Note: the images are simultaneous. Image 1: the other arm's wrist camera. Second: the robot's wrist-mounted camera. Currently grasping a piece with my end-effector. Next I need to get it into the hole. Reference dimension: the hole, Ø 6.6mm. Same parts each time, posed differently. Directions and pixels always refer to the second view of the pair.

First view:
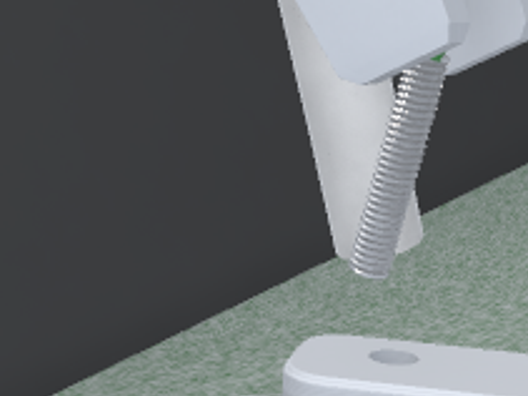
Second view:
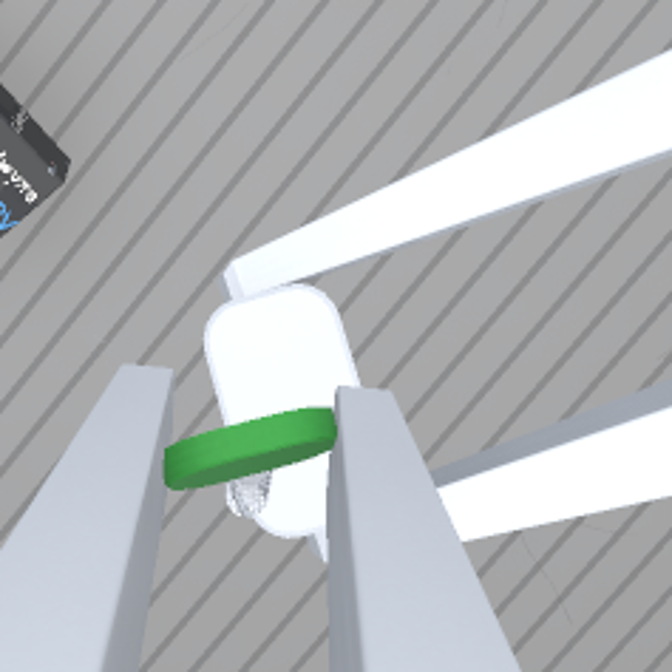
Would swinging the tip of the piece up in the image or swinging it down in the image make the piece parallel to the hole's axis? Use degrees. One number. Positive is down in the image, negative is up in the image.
-14
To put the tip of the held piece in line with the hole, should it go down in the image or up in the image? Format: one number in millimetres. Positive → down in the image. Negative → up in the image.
-6.9
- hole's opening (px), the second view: [292, 439]
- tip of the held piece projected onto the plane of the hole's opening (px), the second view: [250, 487]

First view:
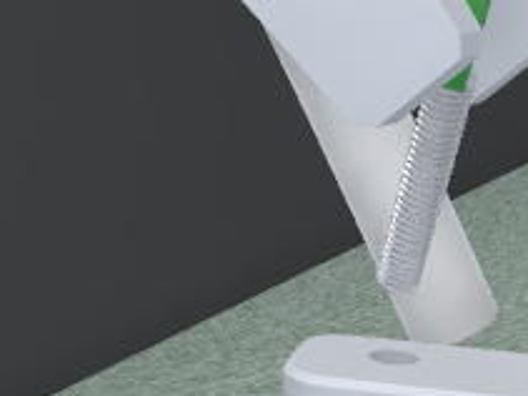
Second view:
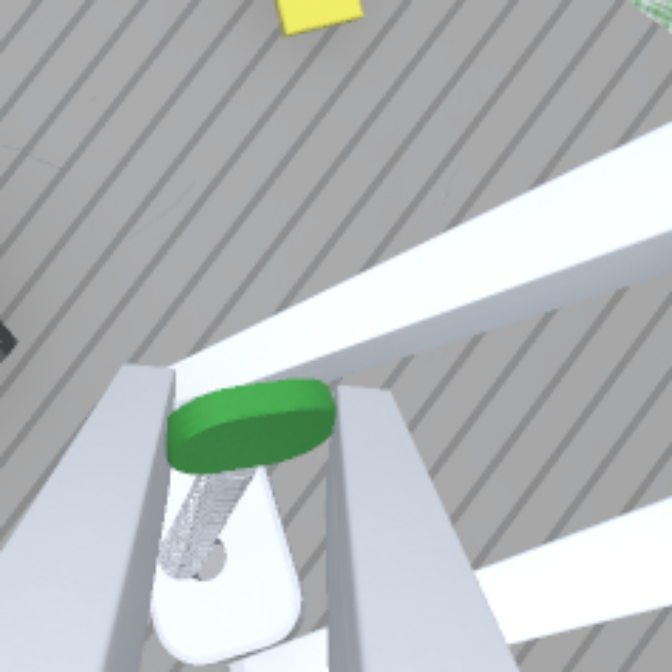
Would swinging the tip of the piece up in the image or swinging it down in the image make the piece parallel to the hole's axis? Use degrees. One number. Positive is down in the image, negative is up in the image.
-17
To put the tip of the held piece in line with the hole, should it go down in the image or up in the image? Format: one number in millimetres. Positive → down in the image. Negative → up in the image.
-1.0
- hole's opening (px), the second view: [203, 555]
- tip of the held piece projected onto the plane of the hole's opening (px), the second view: [187, 564]

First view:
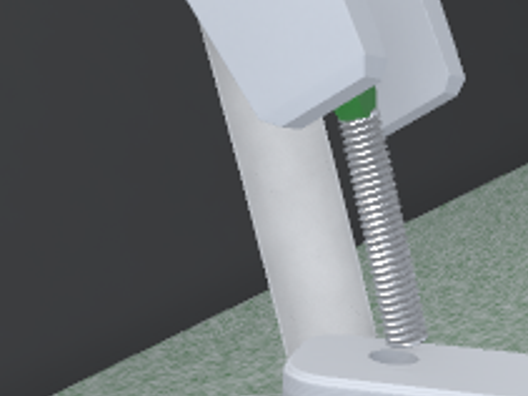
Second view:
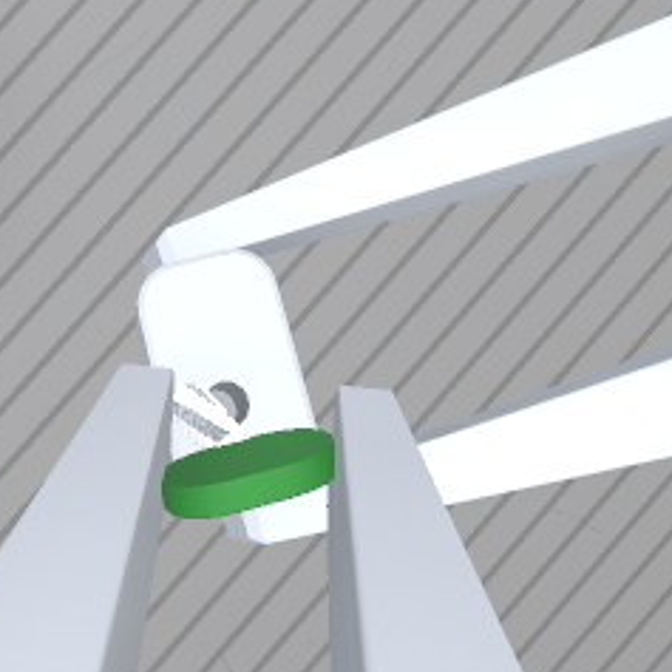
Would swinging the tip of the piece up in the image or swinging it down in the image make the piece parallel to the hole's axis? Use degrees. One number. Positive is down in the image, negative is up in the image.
14
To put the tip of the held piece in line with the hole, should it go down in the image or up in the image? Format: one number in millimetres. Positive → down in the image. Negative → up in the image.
0.0
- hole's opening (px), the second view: [226, 404]
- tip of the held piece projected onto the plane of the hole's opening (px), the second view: [189, 404]

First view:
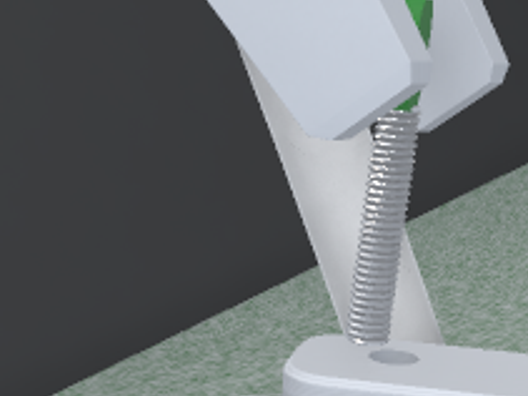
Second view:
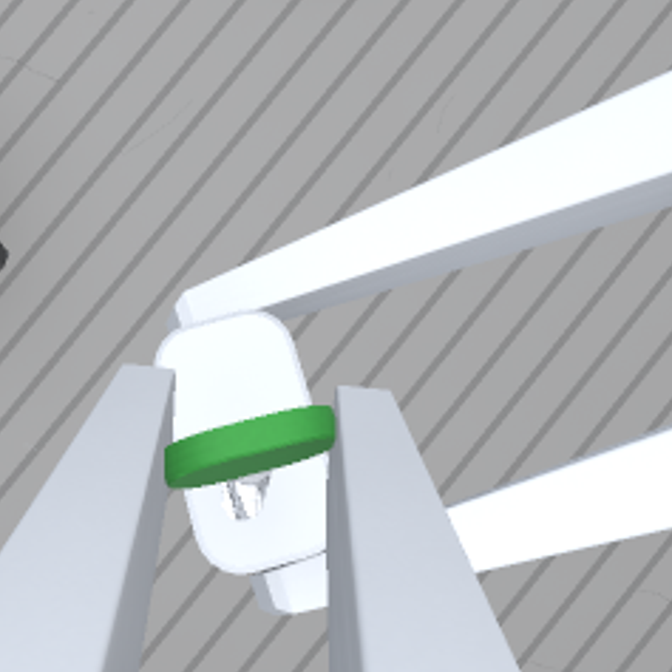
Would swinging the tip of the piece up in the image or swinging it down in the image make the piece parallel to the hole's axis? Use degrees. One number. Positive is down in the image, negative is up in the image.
-5
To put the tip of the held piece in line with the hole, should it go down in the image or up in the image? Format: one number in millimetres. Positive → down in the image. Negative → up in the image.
-4.1
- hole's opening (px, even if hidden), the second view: [245, 468]
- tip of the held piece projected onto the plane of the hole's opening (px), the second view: [242, 499]

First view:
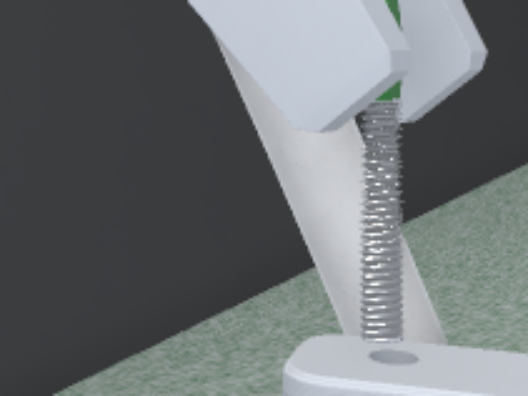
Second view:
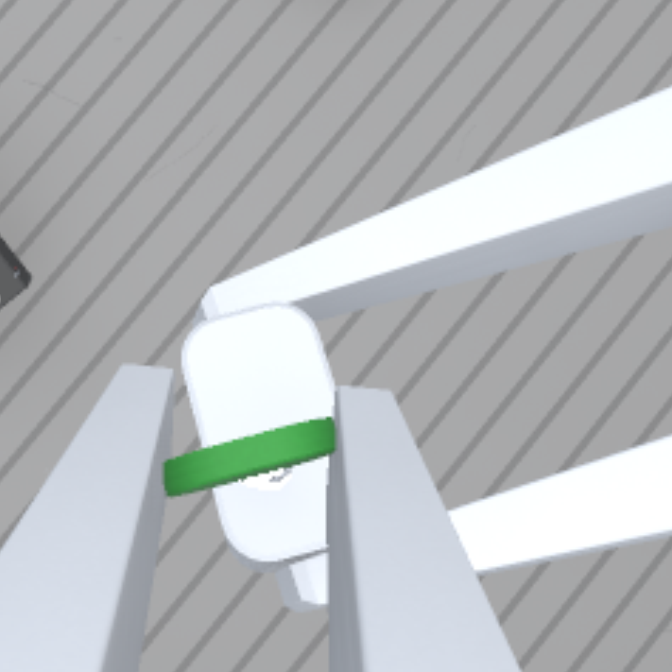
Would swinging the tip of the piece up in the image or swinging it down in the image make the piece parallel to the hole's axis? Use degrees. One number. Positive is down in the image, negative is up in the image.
6
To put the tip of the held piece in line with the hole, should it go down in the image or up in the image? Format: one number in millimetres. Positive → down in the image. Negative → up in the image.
-1.8
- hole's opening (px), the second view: [271, 457]
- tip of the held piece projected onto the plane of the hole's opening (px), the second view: [270, 470]
